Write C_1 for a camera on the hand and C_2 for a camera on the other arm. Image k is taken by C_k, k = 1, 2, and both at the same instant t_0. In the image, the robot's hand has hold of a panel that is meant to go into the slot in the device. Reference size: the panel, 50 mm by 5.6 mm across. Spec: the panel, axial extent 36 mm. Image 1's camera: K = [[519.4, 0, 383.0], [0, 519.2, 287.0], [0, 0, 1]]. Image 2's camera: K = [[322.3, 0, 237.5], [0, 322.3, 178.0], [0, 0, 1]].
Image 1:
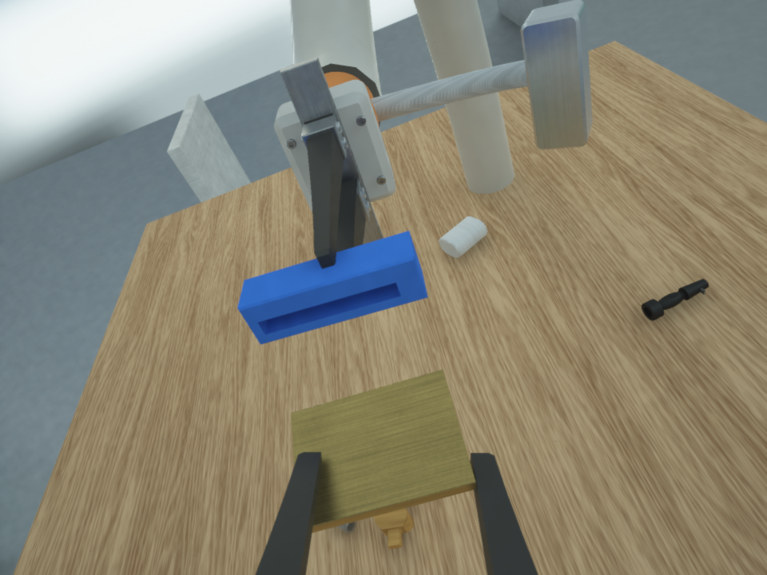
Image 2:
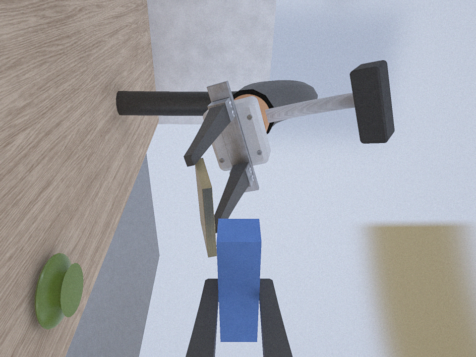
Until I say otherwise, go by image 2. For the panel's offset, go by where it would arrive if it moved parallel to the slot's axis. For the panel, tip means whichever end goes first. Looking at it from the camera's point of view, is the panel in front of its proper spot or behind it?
front
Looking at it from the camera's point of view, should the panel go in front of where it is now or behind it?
behind
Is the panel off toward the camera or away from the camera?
toward the camera
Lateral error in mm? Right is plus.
-15.3 mm
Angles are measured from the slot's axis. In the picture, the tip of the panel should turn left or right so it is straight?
left
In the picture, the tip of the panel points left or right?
right
